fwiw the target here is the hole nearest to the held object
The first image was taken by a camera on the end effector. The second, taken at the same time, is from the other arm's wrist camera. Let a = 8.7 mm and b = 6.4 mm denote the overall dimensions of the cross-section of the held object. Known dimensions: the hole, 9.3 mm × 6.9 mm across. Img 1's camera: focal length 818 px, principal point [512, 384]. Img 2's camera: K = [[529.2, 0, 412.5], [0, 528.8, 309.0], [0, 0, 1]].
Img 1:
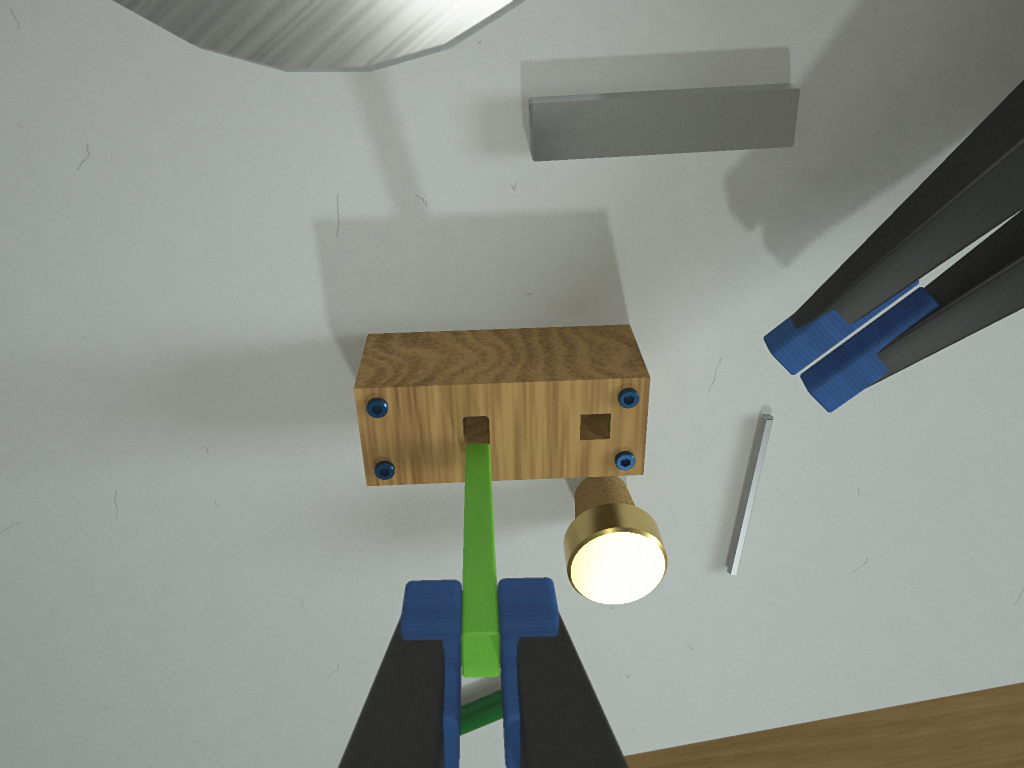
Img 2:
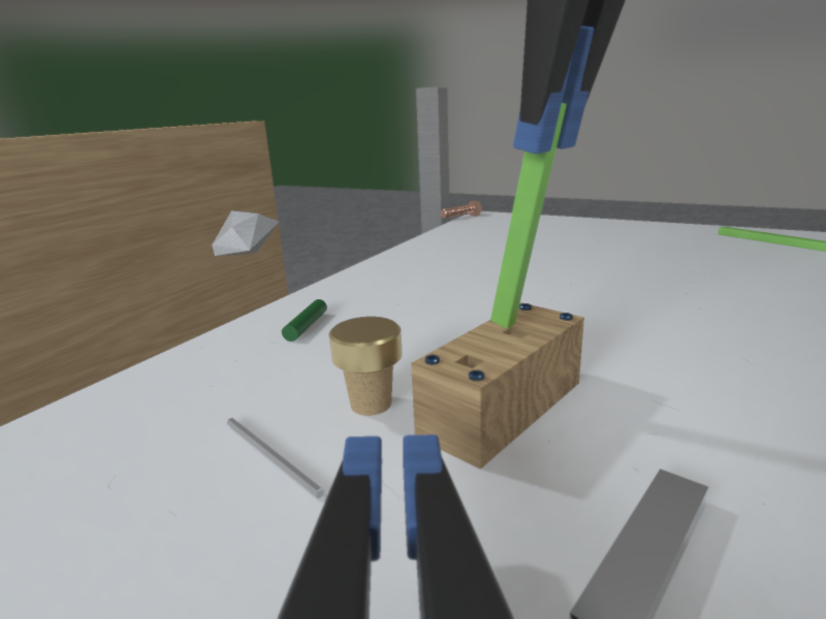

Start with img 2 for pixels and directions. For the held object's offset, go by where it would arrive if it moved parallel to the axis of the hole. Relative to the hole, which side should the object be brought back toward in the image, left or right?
Right

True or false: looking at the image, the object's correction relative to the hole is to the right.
True

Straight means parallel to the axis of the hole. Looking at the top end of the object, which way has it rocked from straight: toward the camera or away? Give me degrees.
Toward the camera, 7°

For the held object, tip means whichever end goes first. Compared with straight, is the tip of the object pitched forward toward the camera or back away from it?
The tip is pitched back away from the camera.

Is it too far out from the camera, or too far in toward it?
Too far out from the camera, 3.2 mm.

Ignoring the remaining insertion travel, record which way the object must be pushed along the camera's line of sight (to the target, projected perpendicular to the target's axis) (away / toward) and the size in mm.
Toward, 3.2 mm

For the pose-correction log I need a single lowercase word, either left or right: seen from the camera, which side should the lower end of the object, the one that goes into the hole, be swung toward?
right
